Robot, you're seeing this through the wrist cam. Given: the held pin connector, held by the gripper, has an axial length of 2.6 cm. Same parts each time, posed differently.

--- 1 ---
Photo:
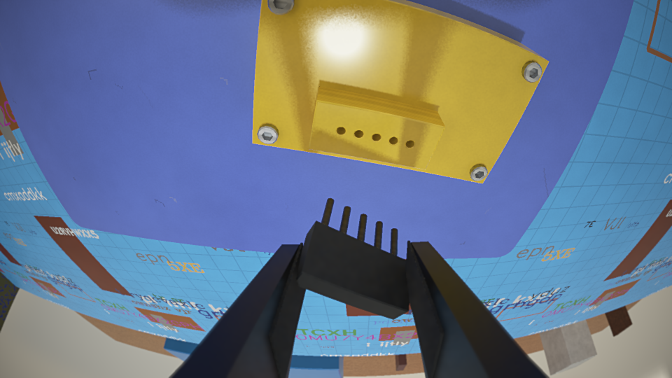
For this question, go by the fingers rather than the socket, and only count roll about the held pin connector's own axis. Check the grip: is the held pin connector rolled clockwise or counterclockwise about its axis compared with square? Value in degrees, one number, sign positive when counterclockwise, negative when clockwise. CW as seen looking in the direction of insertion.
-29
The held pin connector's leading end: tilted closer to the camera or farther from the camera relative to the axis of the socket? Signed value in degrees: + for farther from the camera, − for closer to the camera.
3
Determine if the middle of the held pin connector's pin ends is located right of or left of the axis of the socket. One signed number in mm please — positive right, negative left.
-5.4
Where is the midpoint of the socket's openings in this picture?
(376, 137)
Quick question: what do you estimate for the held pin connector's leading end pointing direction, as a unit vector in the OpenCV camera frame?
[0.14, -0.64, 0.75]

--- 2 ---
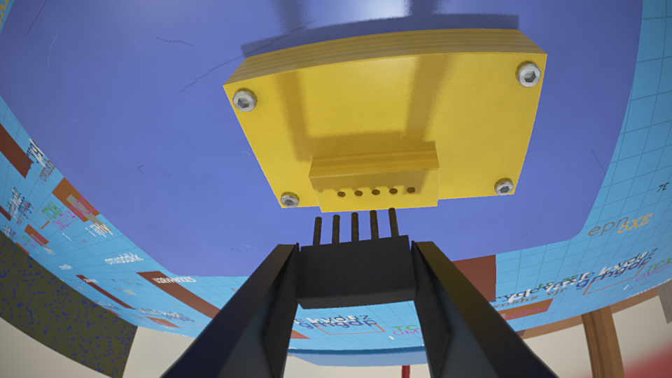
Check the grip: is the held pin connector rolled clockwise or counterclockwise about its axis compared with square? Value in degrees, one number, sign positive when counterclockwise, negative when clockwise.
8
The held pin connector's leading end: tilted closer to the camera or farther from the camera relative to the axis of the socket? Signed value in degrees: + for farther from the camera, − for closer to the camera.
5
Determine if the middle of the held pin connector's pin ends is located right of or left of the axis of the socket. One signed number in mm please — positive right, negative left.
-5.6
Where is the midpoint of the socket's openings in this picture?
(375, 193)
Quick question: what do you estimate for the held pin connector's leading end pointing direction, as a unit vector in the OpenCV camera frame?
[0.01, -0.68, 0.74]

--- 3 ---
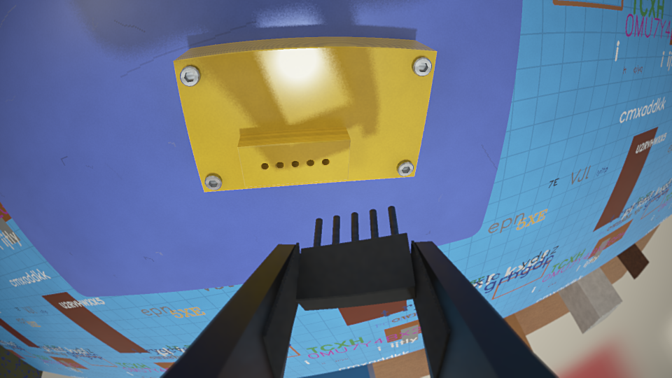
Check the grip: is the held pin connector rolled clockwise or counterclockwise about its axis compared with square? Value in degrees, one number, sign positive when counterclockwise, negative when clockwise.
12
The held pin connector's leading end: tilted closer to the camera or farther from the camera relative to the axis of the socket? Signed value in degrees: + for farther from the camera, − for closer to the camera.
-3
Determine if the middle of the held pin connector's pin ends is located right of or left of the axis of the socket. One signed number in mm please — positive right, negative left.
14.8
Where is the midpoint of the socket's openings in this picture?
(295, 164)
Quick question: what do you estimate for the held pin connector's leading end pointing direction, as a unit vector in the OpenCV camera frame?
[0.01, -0.68, 0.74]

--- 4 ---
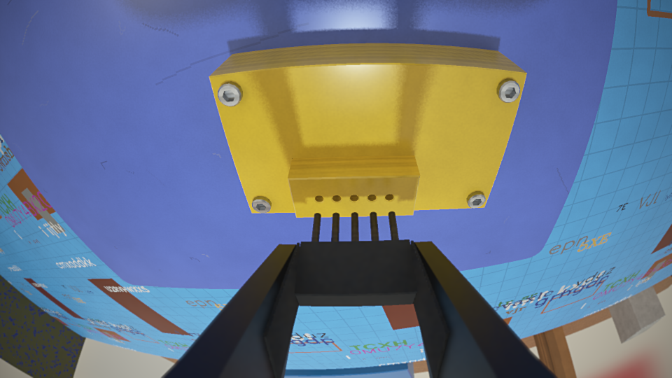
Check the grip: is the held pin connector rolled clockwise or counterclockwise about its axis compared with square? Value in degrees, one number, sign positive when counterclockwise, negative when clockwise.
0
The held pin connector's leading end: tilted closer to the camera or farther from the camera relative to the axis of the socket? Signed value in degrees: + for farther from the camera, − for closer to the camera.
0
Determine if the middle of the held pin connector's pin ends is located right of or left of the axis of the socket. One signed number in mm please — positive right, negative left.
0.0
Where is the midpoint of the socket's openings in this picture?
(354, 198)
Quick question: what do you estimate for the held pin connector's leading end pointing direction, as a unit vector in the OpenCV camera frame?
[0.01, -0.68, 0.74]

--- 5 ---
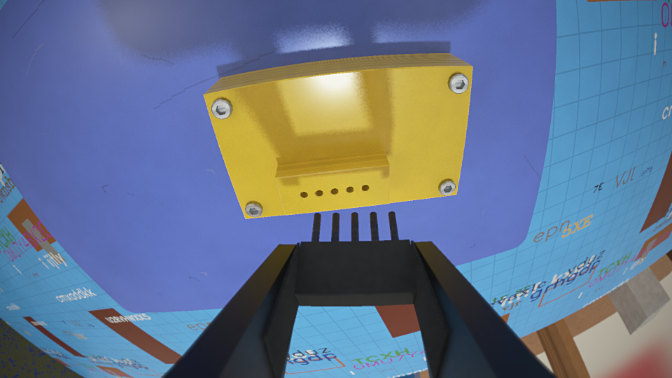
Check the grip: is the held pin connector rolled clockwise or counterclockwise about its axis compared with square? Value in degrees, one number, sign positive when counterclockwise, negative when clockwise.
0
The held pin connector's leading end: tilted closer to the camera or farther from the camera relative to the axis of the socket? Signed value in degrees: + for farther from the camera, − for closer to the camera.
-5
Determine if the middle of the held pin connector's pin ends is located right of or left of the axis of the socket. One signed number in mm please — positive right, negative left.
5.1
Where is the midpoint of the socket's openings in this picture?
(334, 192)
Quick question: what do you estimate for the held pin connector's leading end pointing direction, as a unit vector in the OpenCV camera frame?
[0.01, -0.68, 0.74]

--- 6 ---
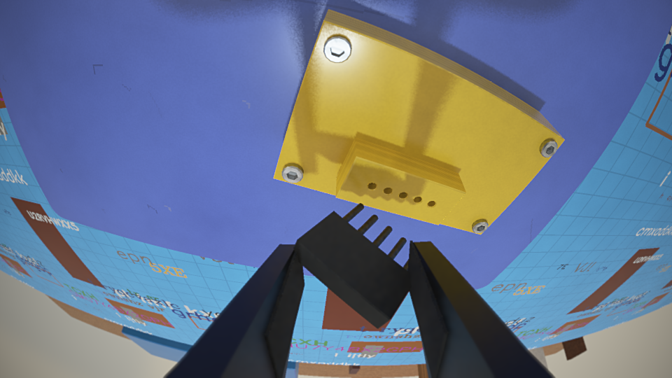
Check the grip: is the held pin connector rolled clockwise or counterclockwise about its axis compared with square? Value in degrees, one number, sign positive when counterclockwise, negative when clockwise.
-28
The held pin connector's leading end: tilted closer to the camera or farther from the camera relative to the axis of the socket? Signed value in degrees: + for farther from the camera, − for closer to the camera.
22
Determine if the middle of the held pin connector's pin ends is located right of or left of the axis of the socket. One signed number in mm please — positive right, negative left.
-5.4
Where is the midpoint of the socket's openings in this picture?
(403, 196)
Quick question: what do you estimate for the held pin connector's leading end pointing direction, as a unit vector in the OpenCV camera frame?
[0.54, -0.39, 0.75]

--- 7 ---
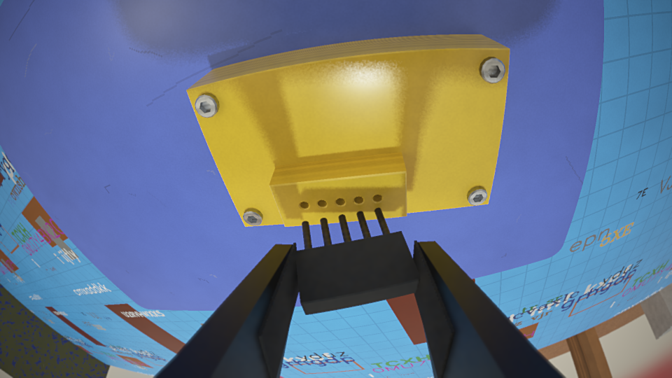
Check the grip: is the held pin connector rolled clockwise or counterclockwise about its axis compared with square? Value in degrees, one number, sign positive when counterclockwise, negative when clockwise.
2
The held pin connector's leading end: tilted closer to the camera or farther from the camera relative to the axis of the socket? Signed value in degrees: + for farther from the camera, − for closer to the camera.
-1
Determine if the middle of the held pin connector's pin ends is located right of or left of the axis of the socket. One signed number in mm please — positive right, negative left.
0.6
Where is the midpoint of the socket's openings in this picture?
(340, 202)
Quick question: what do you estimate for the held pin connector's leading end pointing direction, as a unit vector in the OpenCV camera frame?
[-0.18, -0.63, 0.76]

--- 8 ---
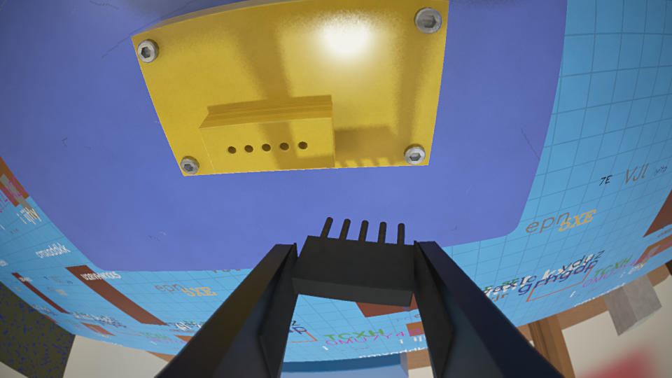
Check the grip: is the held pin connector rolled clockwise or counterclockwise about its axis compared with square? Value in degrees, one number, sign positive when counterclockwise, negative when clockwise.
-1
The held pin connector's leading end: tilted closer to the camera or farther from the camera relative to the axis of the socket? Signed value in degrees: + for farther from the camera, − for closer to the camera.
12
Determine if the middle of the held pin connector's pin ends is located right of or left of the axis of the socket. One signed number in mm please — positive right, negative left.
29.0
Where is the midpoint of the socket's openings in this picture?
(266, 148)
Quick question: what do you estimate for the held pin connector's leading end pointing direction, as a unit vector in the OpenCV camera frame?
[0.18, -0.49, 0.85]
